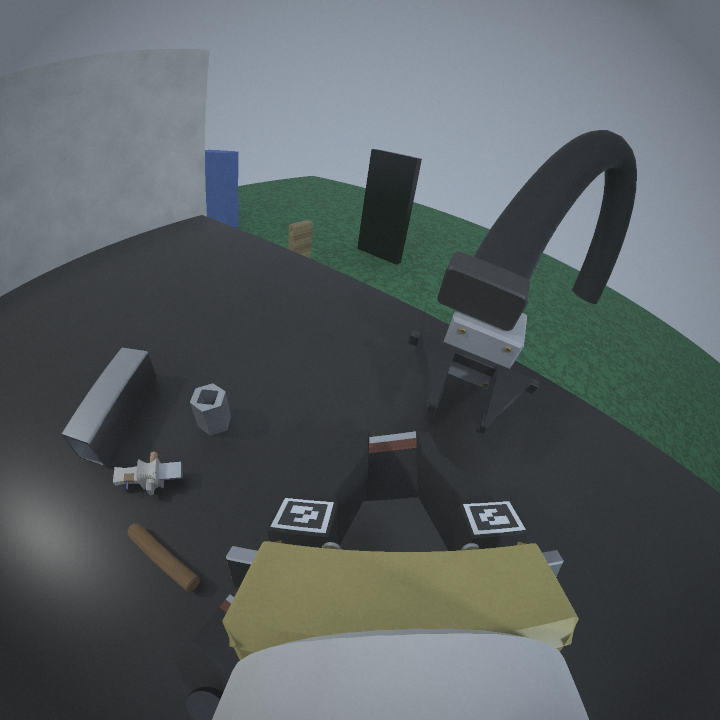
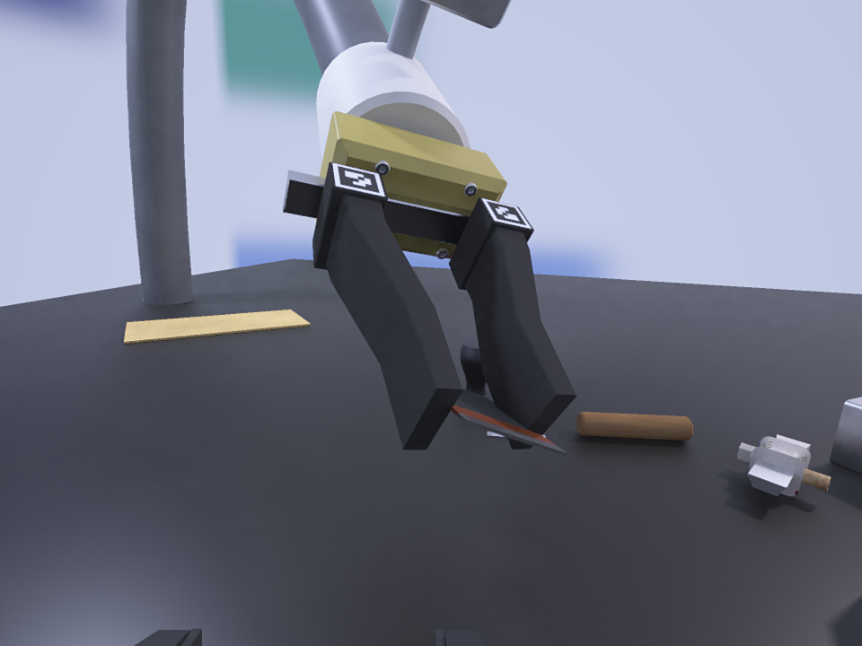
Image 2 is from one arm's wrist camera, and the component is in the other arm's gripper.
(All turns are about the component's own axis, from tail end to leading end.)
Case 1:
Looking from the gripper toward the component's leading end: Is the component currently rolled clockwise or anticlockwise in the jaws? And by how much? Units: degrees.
anticlockwise, 15°
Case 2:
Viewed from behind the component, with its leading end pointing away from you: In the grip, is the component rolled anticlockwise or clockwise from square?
anticlockwise
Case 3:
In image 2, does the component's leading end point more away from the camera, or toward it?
toward
